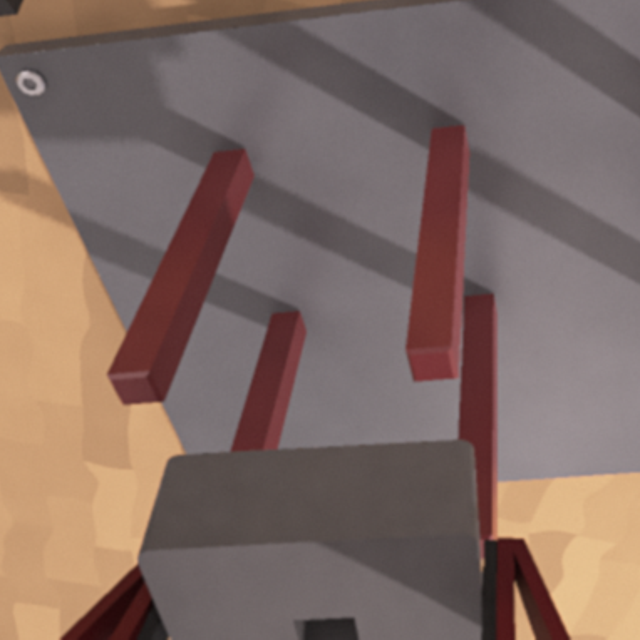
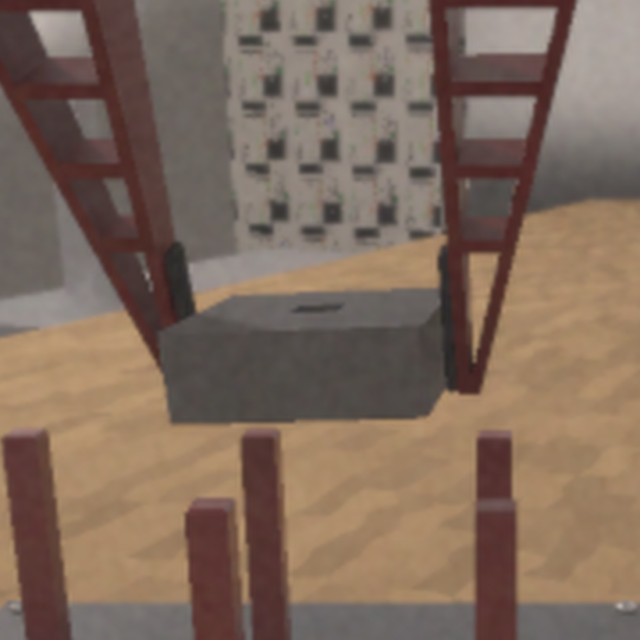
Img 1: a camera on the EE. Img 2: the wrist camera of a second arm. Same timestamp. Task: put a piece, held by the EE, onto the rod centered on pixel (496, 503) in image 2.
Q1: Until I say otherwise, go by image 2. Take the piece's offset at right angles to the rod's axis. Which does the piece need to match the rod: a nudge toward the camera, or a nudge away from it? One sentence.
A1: It needs a nudge toward the camera.
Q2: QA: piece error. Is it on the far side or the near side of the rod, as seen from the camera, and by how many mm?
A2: Far side, 20 mm
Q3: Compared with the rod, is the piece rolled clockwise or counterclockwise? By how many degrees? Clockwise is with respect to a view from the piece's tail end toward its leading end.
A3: Clockwise, 6°
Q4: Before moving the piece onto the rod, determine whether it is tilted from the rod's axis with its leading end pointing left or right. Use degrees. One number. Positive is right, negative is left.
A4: 3
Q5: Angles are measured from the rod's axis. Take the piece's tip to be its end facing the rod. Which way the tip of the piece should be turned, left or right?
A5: It should be turned to the left.
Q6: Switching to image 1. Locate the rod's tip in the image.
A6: (134, 391)
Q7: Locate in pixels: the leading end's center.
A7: (338, 538)
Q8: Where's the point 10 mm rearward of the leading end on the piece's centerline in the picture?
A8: (330, 608)
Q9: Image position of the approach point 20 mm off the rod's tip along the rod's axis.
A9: (79, 516)
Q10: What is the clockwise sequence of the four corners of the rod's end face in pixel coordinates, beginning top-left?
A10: (109, 380), (145, 377), (158, 402), (123, 405)
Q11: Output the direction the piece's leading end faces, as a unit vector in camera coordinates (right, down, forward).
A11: [-0.03, -0.55, 0.84]
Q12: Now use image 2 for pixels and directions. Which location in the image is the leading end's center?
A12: (325, 392)
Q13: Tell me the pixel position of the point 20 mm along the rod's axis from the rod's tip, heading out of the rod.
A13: (496, 371)
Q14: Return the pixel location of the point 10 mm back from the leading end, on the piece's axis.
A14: (319, 330)
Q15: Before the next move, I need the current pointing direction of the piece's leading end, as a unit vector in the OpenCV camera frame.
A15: [0.05, 0.95, 0.32]
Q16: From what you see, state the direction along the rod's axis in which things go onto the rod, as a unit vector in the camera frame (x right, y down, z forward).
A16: [-0.01, 0.95, 0.32]
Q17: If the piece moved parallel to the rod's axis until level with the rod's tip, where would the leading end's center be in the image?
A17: (328, 469)
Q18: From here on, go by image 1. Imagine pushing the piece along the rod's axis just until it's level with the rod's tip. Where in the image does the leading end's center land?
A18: (350, 461)
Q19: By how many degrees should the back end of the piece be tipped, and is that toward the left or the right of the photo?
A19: 3°, toward the left.
